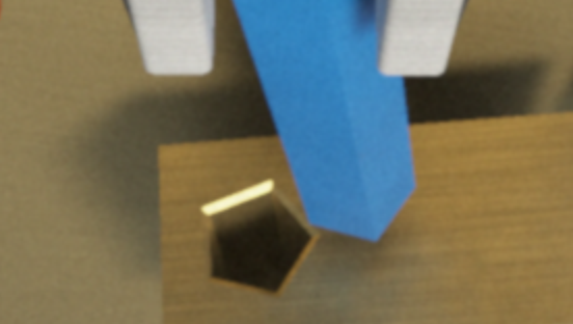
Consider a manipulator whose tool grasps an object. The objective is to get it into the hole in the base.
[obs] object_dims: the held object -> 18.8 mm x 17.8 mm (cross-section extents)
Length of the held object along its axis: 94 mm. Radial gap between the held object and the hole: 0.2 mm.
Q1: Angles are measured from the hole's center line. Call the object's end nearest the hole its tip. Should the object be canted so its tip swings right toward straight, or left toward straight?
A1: Left

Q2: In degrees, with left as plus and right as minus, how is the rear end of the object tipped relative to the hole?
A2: +4°

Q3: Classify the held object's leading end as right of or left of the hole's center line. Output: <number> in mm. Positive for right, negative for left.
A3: 18.5

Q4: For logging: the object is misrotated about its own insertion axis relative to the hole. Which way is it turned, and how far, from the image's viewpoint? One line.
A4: clockwise 4 degrees

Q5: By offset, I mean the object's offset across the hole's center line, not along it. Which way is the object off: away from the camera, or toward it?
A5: away

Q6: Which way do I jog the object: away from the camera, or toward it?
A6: toward

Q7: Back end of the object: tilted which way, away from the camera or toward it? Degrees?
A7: Away from the camera, 2°

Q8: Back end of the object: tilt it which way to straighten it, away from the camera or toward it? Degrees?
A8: Toward the camera, 2°
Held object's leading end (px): [356, 189]
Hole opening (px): [255, 239]
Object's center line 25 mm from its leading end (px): [342, 125]
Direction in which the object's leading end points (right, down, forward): [0.14, 0.44, 0.89]
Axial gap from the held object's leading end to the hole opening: 10.2 mm
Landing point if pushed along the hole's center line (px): [357, 210]
